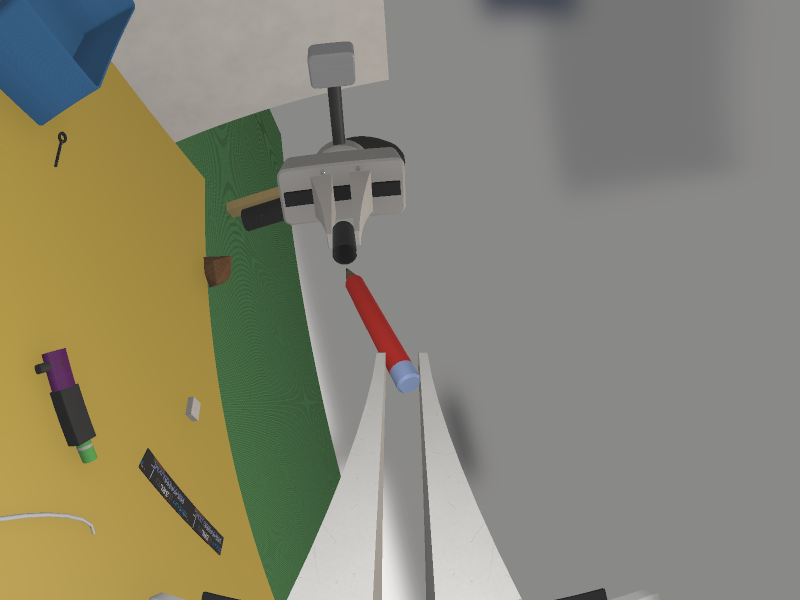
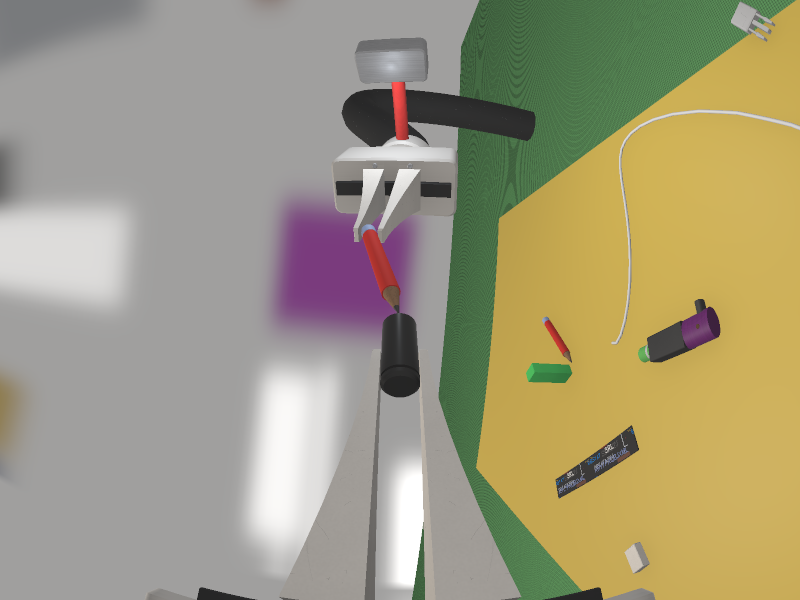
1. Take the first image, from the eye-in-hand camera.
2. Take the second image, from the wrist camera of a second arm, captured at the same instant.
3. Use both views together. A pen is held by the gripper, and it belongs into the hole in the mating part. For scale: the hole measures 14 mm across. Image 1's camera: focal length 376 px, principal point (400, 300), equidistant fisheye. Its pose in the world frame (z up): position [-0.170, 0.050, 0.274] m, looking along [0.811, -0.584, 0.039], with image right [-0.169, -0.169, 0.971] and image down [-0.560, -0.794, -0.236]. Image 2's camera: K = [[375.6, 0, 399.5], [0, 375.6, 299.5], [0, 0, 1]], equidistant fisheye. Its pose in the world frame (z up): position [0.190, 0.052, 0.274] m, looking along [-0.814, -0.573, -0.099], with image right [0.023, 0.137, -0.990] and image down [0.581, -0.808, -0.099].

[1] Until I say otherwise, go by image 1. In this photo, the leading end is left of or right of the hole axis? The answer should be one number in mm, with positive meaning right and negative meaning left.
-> 0.5

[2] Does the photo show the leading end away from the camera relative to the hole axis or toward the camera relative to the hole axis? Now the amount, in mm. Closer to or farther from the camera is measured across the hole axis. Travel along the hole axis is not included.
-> away, 2.9 mm

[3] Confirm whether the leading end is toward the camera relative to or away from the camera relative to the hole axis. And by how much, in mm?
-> away, 2.9 mm

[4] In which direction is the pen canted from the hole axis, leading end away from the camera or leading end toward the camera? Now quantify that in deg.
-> away, 0.4°

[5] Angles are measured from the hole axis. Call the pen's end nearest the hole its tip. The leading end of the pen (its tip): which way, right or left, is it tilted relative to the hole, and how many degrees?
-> Left, 12.3°

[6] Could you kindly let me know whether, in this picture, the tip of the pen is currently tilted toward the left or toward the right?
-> The tip is tilted toward the left.
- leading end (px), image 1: (346, 268)
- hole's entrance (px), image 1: (344, 254)
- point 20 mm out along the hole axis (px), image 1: (345, 269)
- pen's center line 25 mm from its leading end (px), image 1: (357, 289)
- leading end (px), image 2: (398, 312)
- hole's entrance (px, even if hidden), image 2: (399, 326)
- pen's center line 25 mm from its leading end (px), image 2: (388, 286)
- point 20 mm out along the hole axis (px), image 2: (399, 301)
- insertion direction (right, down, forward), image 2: [0.01, 0.58, -0.82]
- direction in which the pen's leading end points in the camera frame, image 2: [0.22, 0.56, -0.80]
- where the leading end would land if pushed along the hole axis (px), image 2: (398, 330)
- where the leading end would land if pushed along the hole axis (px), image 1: (345, 257)
